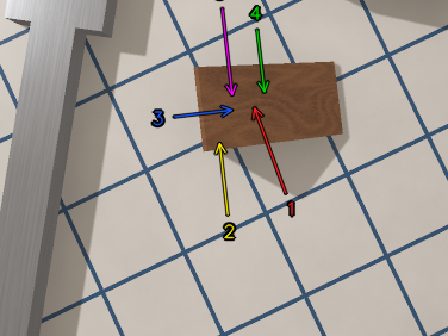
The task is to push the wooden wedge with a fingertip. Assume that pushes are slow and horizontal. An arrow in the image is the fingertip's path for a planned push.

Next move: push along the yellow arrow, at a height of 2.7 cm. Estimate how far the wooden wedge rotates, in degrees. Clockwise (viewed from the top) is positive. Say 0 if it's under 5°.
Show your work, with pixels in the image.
The push goes from (227, 215) to (219, 143).
In the image, it goes mostly up.
The center of mass is at (253, 106).
The push's line passes left of the center of mass.
Pushing up, left of the center of mass, turns it clockwise.
Answer: 13
